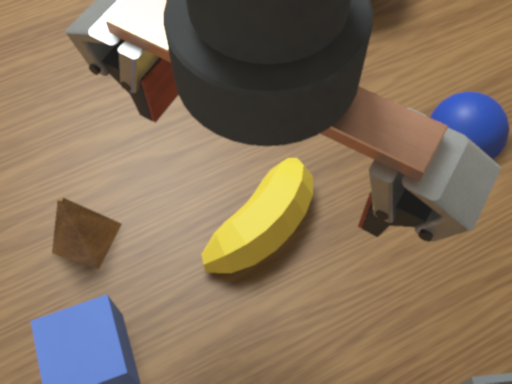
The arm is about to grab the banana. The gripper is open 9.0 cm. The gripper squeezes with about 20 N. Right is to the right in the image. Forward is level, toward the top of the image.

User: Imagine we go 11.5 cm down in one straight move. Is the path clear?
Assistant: Yes.
